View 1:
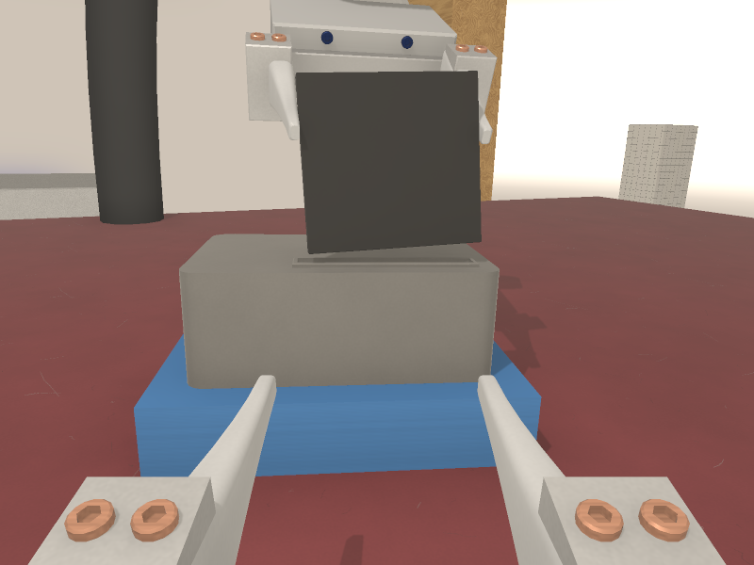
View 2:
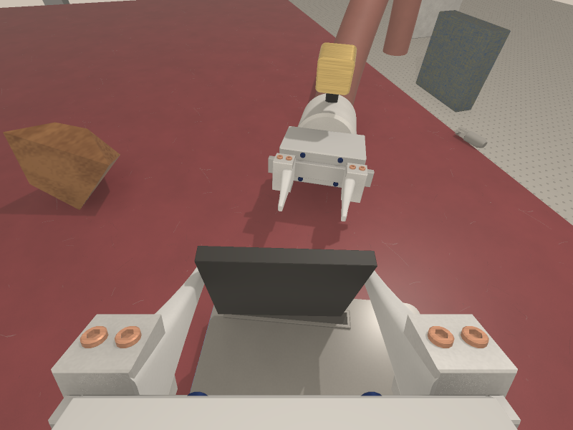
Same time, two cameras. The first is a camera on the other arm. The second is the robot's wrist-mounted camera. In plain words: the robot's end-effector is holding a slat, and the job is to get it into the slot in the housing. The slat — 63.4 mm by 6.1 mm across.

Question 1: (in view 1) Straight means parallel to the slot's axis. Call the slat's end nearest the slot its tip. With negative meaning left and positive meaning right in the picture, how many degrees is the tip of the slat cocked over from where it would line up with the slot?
4°

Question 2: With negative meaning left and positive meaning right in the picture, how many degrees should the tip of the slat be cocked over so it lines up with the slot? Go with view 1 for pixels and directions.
-4°

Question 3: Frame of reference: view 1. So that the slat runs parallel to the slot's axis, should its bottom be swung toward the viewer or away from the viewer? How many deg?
Away, 6°

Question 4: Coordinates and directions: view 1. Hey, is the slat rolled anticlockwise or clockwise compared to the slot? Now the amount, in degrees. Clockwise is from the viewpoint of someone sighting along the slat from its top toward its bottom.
Anticlockwise, 5°

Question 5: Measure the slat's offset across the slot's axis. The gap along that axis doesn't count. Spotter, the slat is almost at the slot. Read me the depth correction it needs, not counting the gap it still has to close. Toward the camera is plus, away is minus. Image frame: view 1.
+0.8 mm

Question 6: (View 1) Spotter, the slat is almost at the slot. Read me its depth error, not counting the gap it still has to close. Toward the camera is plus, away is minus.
-0.8 mm

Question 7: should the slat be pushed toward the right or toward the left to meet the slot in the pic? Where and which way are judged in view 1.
toward the left

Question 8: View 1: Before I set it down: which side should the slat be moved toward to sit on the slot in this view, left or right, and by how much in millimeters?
Left, 3.5 millimeters

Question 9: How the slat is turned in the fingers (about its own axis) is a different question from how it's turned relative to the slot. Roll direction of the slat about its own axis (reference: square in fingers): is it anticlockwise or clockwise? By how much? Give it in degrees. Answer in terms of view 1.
0°
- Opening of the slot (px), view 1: (385, 260)
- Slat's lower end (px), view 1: (395, 247)
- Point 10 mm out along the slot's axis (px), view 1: (386, 233)
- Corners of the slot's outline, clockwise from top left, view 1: (297, 258), (469, 258), (473, 262), (296, 262)
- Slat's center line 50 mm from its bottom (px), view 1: (389, 104)
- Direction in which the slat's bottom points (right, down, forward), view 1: [0.05, 0.99, 0.16]
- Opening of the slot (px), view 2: (286, 313)
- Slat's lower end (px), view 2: (280, 309)
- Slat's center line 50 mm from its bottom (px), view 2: (285, 268)
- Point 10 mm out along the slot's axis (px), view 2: (287, 304)
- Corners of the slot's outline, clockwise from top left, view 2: (229, 302), (346, 312), (347, 324), (226, 313)
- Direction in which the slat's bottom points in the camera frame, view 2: [-0.05, 0.59, 0.81]
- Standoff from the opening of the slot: 4.7 mm
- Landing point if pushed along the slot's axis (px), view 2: (280, 313)
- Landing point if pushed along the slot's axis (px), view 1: (395, 260)

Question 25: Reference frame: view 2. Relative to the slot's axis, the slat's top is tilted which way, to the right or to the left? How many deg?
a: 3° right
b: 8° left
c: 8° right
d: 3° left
a

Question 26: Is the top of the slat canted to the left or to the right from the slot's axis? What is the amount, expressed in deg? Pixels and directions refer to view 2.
Right, 3°
